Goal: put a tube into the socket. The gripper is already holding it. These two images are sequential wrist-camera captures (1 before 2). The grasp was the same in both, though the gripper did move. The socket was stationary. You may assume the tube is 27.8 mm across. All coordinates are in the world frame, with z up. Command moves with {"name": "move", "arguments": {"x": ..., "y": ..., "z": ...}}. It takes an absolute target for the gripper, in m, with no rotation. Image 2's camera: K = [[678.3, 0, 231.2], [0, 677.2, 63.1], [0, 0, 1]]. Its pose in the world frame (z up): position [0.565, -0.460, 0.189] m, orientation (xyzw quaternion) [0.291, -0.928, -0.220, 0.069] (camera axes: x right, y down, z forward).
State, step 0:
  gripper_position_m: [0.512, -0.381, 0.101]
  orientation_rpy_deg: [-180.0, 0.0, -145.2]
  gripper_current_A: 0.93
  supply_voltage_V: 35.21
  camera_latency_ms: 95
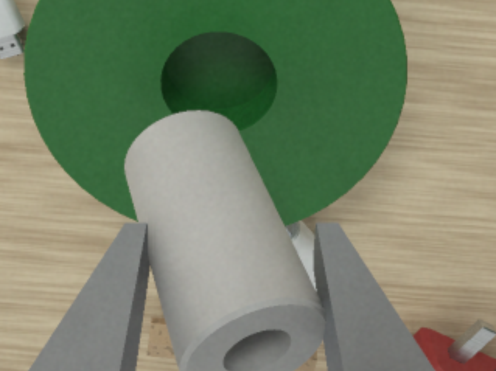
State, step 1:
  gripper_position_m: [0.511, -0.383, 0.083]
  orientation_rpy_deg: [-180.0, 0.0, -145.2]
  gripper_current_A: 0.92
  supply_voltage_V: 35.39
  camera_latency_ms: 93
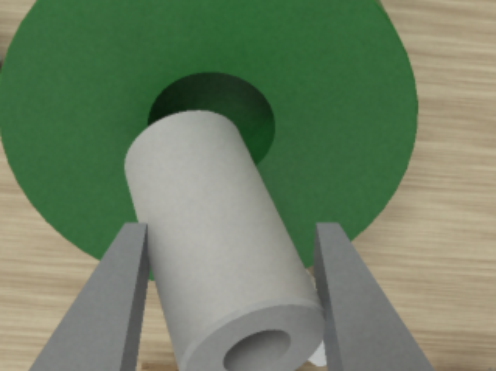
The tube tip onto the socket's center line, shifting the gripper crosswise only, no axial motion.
{"name": "move", "arguments": {"x": 0.508, "y": -0.389, "z": 0.083}}

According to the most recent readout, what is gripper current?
0.92 A

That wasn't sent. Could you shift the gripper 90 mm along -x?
{"name": "move", "arguments": {"x": 0.421, "y": -0.383, "z": 0.083}}
